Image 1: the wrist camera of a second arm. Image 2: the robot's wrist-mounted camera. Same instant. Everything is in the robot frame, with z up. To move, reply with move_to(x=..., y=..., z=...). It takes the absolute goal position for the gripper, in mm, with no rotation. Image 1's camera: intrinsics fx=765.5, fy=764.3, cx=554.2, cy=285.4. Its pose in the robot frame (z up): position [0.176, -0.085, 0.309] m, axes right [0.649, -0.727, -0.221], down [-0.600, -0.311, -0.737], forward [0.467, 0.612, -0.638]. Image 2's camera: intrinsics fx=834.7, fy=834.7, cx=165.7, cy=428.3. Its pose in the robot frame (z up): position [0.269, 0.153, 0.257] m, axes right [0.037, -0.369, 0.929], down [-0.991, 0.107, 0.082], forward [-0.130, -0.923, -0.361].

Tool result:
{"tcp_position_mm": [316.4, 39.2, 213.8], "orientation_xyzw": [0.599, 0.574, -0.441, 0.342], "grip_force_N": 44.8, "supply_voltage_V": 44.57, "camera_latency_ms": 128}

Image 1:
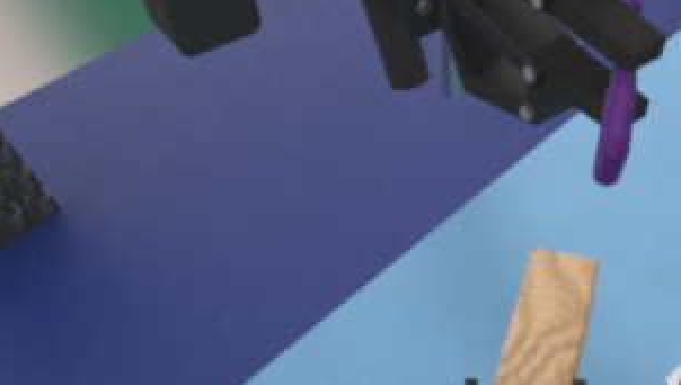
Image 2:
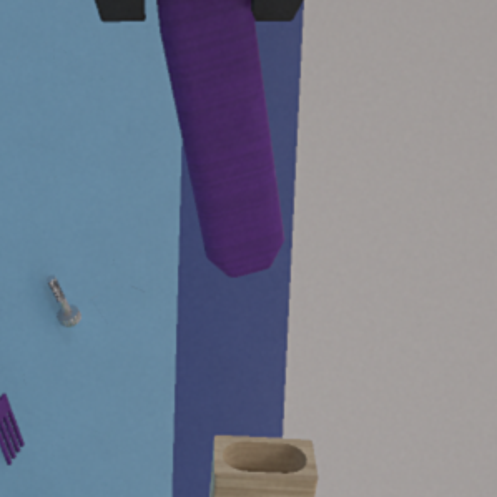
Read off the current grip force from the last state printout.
44.8 N
